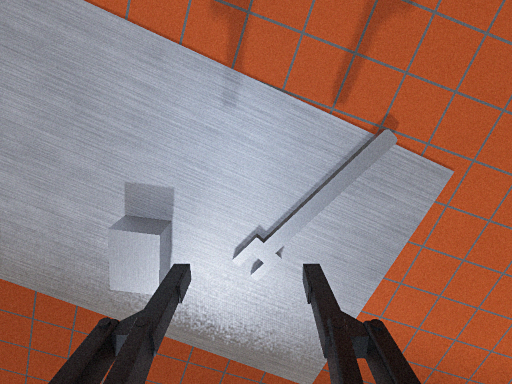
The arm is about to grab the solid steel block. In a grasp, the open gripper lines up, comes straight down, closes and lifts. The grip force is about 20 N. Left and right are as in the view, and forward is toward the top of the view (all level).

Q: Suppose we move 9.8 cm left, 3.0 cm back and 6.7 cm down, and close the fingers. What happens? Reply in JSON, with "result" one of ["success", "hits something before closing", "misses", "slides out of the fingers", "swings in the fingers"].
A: {"result": "success"}

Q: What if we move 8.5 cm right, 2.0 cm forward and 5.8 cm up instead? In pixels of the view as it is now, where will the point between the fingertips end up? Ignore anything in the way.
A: [491, 324]

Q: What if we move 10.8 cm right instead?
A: [440, 274]

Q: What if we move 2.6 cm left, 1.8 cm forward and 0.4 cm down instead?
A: [199, 238]
